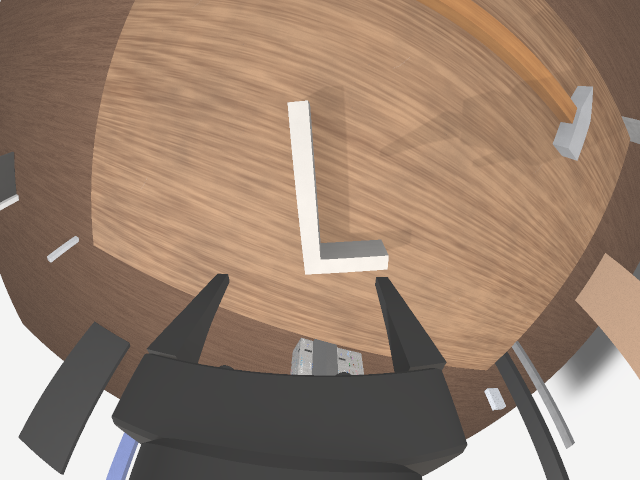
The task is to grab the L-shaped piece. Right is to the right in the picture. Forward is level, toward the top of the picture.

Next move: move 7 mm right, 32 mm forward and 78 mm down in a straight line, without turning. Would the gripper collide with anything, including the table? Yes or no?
No
